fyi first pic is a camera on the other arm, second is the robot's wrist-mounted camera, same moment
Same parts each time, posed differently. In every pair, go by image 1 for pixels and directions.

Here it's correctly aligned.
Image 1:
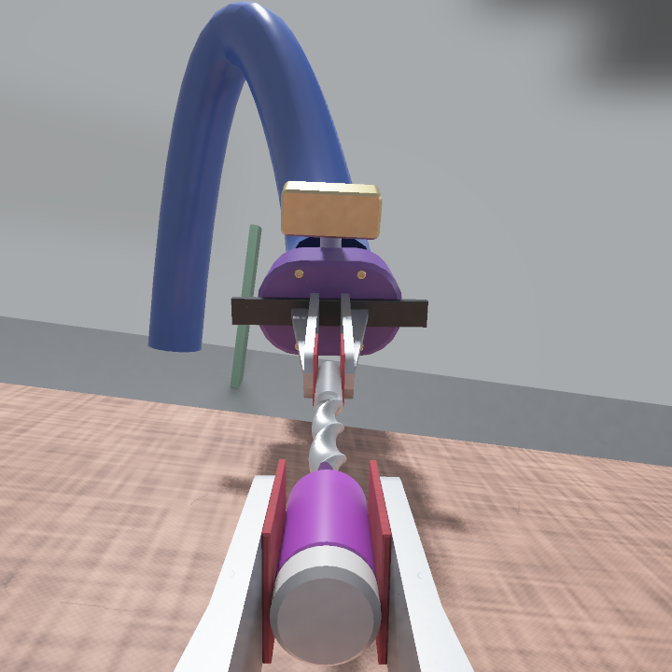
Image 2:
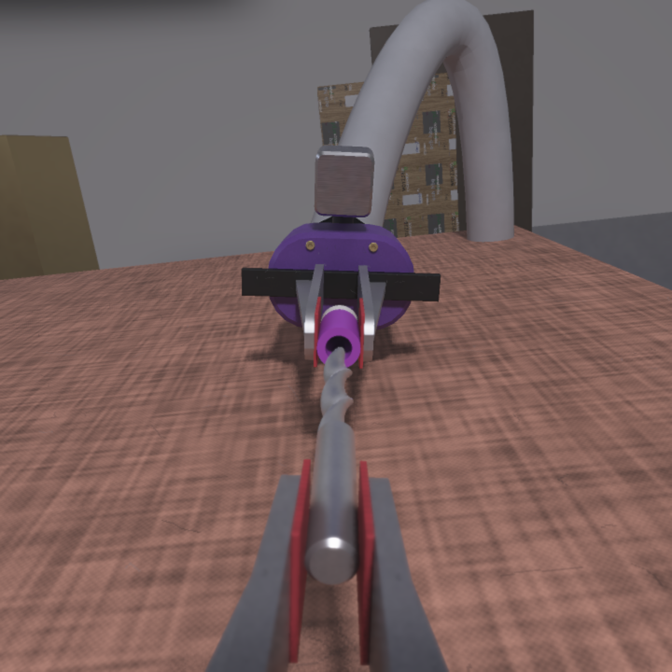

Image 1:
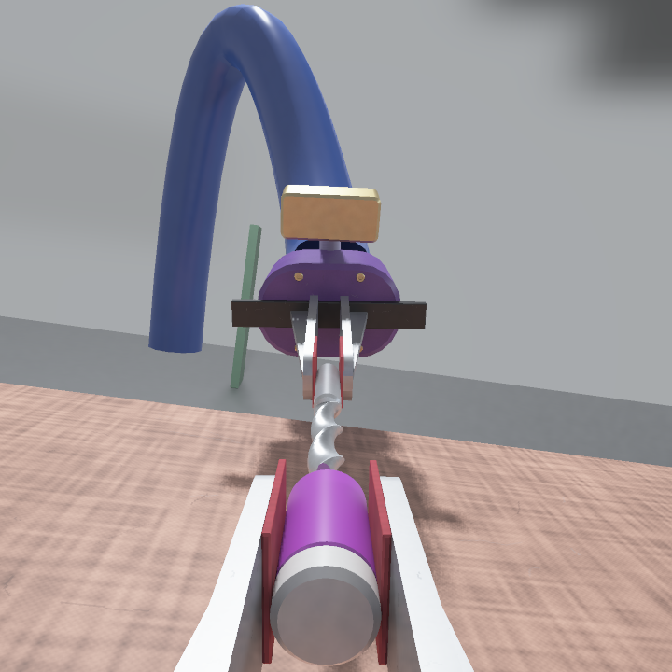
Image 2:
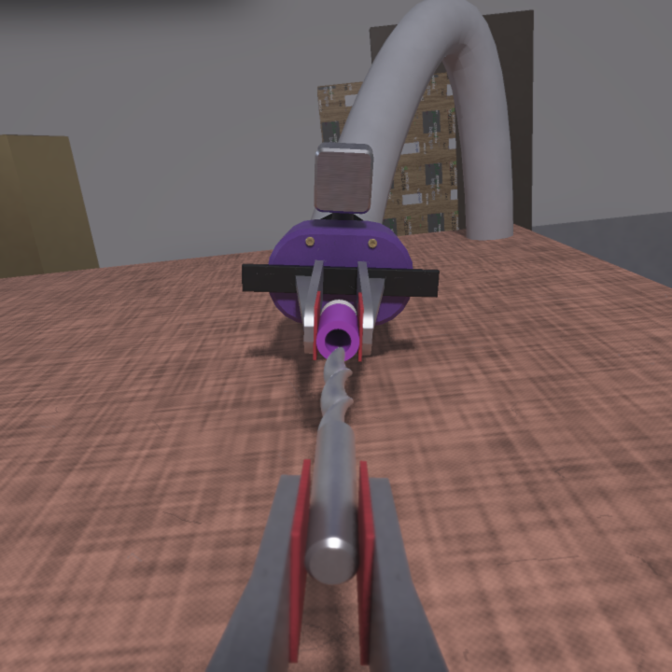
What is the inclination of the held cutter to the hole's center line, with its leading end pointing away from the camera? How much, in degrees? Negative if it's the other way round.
0

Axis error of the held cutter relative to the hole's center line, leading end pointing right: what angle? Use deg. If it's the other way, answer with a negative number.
0

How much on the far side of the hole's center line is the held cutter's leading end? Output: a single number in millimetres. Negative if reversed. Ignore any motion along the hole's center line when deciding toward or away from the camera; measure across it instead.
+1.6
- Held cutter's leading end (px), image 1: [325, 481]
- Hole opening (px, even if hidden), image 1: [327, 506]
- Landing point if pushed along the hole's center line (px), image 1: [325, 514]

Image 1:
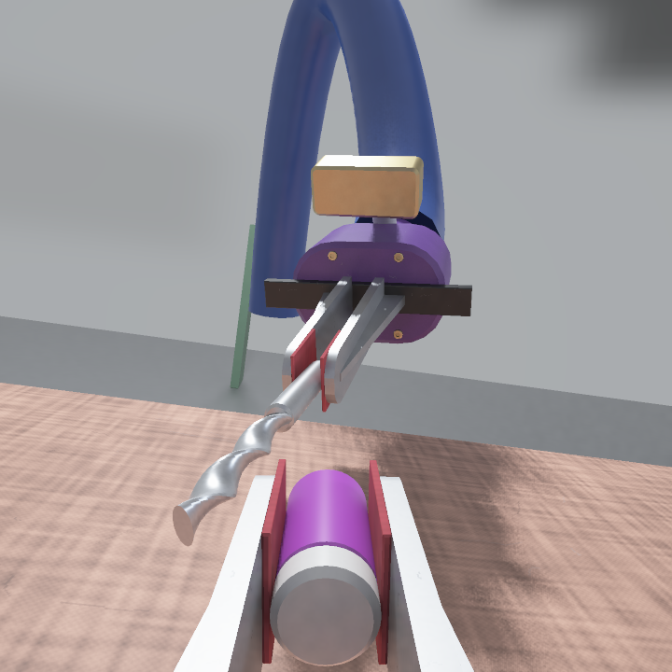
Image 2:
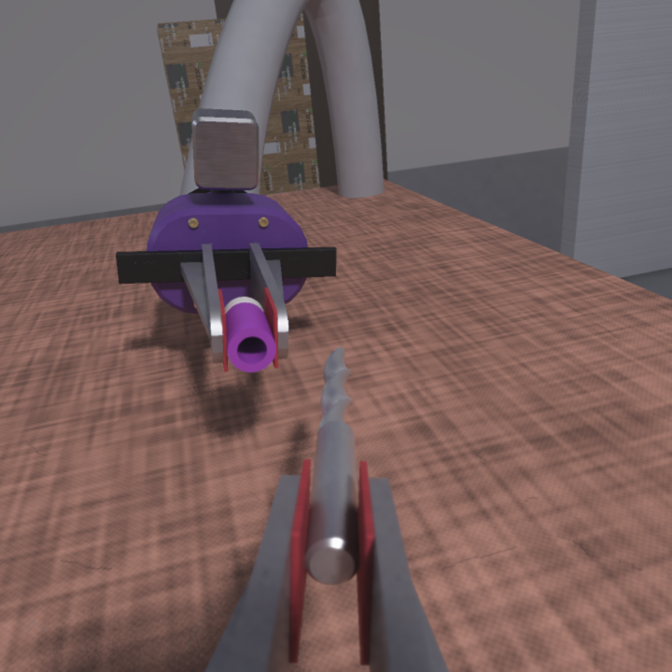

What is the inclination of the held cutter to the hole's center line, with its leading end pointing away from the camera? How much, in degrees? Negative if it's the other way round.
+8

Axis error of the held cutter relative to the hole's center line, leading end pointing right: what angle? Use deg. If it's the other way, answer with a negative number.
-12

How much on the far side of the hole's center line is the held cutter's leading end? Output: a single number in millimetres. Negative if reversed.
+12.2
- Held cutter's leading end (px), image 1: [182, 526]
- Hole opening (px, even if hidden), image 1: [327, 506]
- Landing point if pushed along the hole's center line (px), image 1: [181, 528]

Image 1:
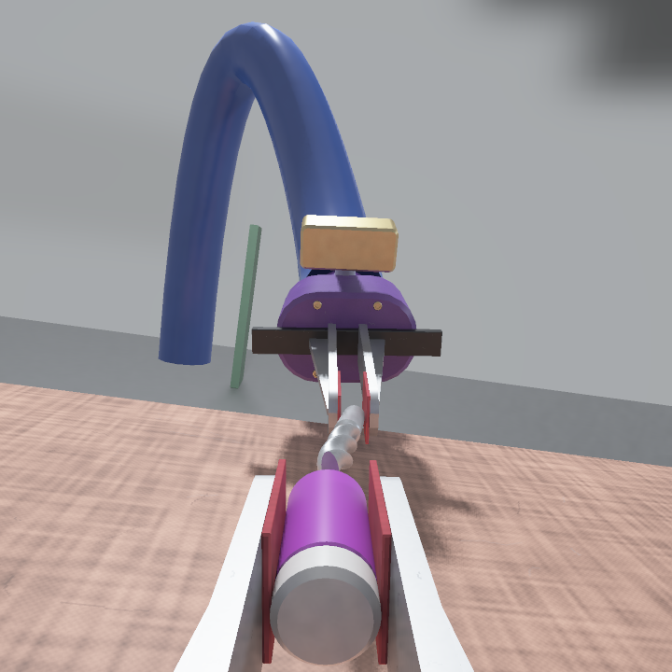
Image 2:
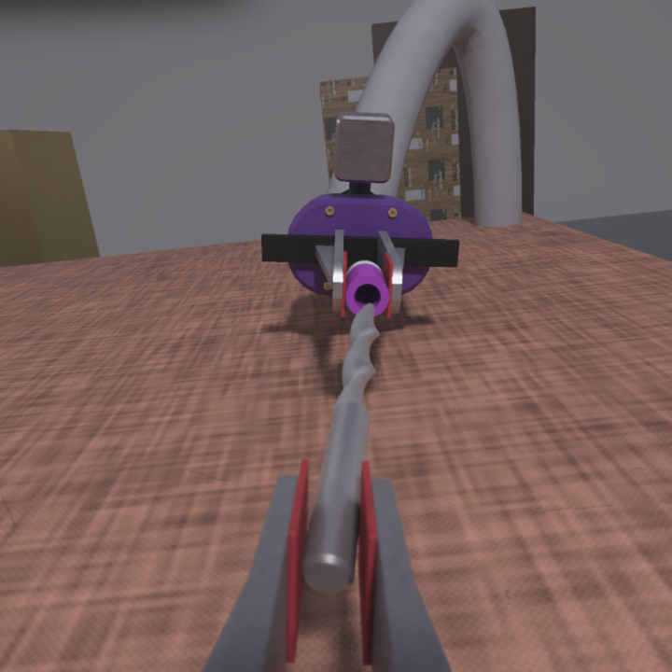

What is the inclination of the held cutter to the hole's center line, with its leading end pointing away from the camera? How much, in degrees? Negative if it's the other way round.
-10

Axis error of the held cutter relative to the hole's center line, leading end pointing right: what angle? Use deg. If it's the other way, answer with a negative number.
-5

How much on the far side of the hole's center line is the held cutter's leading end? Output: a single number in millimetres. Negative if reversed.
+1.5
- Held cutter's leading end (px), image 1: [330, 470]
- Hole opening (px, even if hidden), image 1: [327, 506]
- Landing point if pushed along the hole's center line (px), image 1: [330, 513]

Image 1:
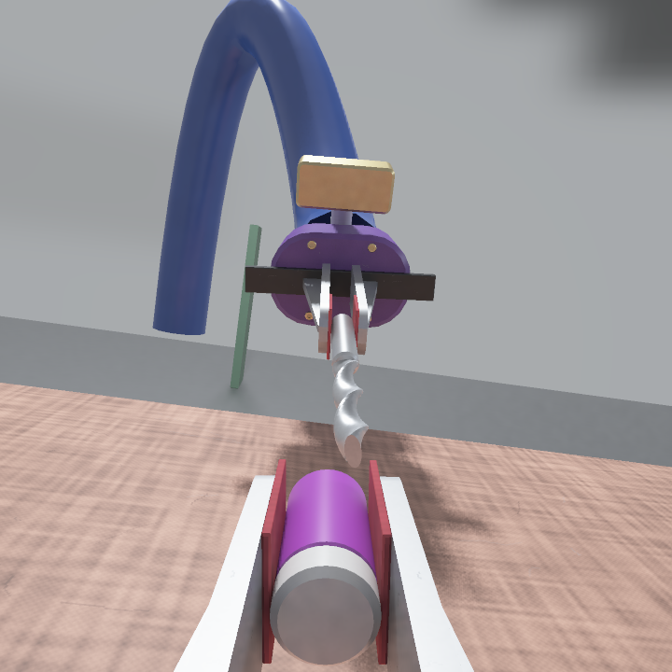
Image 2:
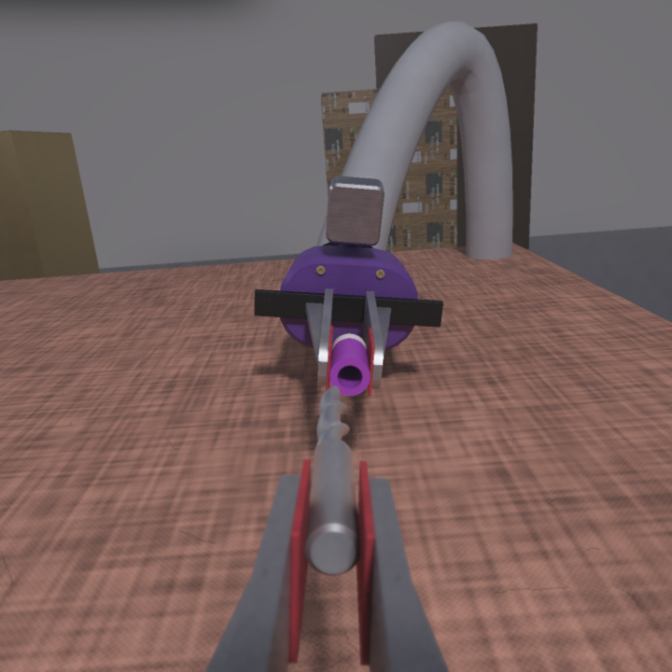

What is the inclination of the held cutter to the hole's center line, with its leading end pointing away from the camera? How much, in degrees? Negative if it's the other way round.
+9

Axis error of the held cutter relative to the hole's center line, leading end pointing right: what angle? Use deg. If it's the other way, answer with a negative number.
0

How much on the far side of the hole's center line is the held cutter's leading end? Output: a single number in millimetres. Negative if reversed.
-1.2
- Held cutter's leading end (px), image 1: [353, 451]
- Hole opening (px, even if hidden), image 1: [327, 506]
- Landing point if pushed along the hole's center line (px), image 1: [358, 500]

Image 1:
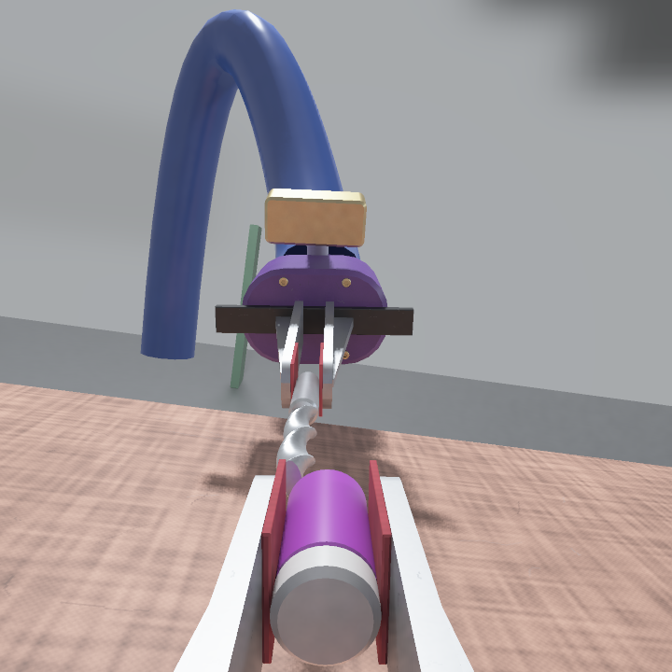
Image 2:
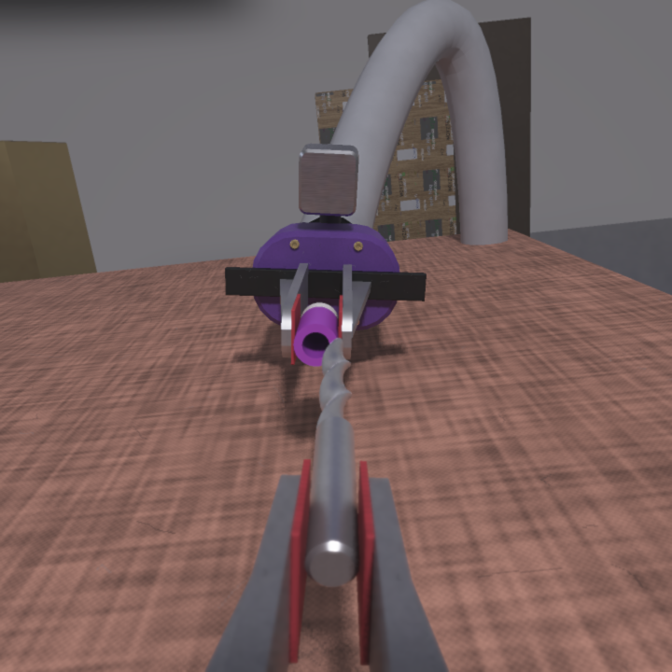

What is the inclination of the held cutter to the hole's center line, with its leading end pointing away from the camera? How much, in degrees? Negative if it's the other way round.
-3

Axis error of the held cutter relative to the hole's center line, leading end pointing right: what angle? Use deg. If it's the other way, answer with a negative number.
0

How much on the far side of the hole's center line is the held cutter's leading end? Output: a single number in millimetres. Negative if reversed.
-0.8
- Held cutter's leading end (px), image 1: [292, 480]
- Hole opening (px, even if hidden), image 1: [327, 506]
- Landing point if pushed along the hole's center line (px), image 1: [289, 500]
